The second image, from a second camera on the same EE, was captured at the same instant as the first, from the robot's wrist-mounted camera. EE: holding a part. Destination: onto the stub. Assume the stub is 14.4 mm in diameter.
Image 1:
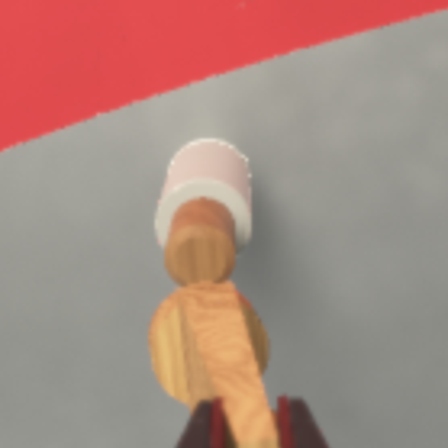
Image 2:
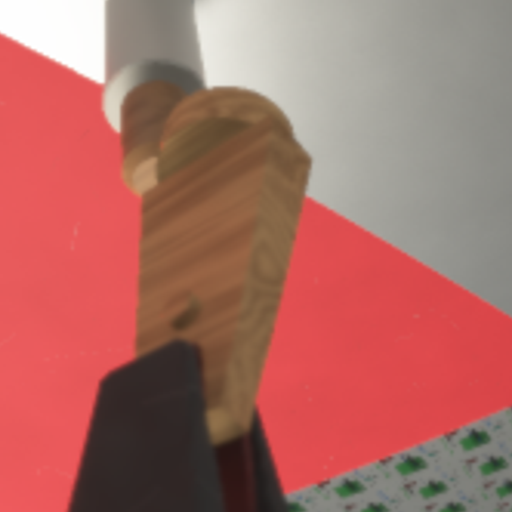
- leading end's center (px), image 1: [204, 336]
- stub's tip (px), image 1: [199, 261]
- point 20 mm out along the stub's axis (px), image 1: [194, 301]
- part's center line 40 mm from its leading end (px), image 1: [236, 418]
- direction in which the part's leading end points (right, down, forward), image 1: [-0.15, -0.40, 0.91]
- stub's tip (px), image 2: [161, 178]
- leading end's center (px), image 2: [229, 142]
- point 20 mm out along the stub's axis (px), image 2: [166, 258]
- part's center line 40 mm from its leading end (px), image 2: [207, 308]
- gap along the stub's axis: 2.3 mm
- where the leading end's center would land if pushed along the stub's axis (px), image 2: [227, 134]
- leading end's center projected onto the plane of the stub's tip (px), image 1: [204, 331]
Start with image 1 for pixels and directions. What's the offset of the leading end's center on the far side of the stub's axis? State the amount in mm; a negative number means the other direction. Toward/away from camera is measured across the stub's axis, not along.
+15.0
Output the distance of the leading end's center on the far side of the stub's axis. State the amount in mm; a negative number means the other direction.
+15.0
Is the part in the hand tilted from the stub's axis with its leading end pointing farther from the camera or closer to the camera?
farther
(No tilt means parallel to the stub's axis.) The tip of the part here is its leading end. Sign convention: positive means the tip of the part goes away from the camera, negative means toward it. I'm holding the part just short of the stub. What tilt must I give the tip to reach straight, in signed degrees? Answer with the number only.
-7
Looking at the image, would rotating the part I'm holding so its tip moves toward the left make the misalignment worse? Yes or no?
Yes
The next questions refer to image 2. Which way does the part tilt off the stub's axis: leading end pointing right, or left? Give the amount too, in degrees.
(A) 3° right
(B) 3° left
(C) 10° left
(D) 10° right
D
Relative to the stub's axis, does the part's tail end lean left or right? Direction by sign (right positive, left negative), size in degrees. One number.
-10
